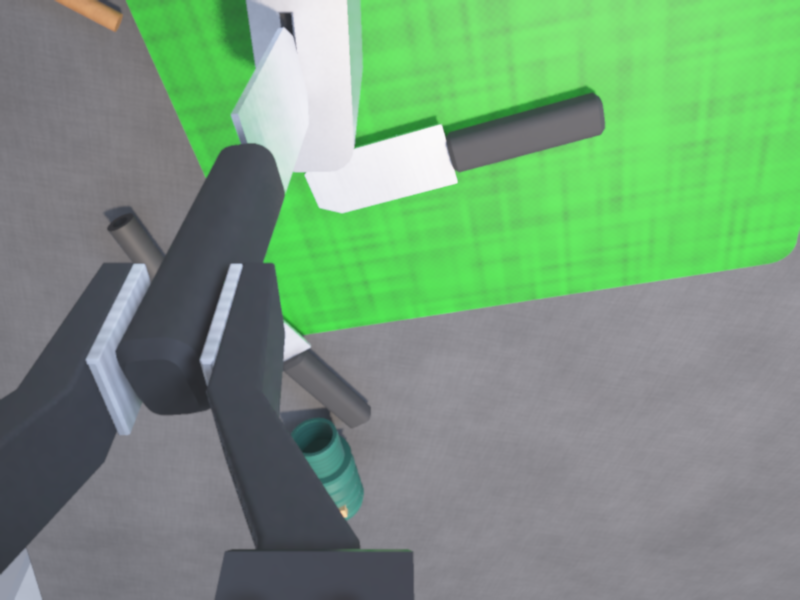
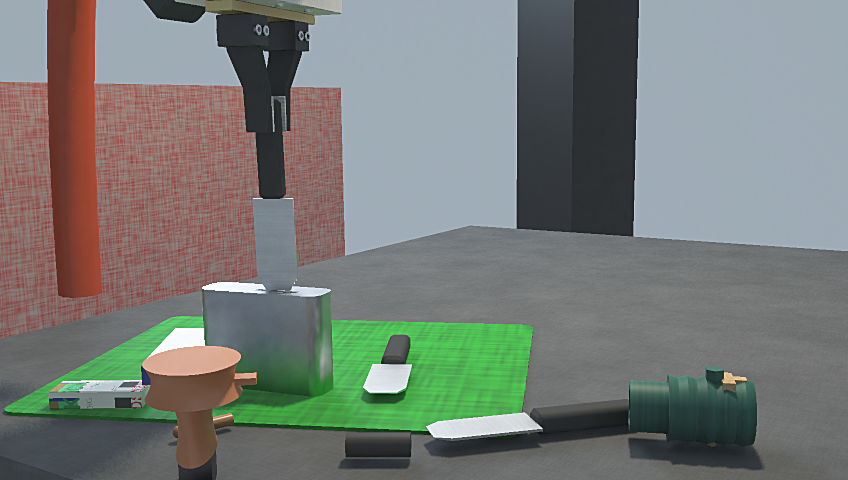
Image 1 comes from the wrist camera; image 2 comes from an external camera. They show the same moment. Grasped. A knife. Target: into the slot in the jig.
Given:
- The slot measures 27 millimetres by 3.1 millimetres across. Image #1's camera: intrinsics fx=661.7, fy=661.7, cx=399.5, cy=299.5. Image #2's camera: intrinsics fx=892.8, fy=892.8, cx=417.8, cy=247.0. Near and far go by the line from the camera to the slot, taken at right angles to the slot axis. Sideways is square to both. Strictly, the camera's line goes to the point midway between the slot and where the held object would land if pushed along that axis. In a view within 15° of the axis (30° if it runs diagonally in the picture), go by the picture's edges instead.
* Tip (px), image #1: [299, 66]
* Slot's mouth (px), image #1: [290, 66]
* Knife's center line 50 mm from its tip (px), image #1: [260, 158]
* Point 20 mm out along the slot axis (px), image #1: [280, 98]
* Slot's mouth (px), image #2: [276, 291]
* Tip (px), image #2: [278, 289]
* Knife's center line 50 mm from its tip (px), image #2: [273, 208]
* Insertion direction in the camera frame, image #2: [0.01, 0.99, 0.16]
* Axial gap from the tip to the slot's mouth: 0.2 mm
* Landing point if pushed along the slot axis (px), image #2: [278, 290]
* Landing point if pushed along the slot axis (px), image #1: [299, 66]
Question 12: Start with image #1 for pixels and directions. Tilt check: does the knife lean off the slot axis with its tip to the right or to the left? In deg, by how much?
Right, 2°
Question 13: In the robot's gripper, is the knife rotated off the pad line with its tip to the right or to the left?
Right
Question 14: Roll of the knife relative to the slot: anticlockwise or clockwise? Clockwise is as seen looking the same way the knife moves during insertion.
Anticlockwise
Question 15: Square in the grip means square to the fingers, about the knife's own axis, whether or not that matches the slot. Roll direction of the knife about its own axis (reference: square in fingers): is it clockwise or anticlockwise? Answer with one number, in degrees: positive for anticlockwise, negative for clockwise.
9
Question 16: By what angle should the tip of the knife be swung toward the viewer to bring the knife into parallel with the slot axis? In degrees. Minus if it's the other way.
-1
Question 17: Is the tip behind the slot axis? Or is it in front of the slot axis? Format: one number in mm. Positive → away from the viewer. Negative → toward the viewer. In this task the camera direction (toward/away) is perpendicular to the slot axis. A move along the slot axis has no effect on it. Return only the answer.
-1.0
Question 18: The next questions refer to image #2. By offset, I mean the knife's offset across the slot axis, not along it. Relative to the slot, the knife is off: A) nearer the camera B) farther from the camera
B
